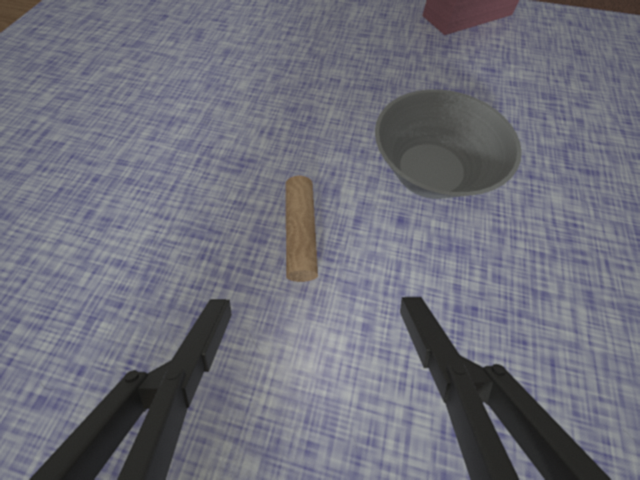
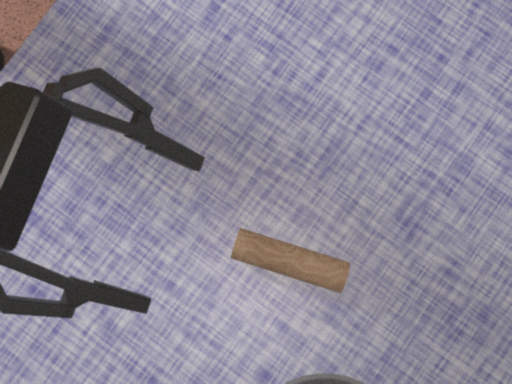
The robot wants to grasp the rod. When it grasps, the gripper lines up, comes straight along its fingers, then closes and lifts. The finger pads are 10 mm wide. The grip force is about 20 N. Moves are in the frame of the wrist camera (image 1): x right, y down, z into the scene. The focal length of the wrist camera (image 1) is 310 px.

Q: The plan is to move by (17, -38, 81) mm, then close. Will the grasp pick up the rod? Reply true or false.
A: true
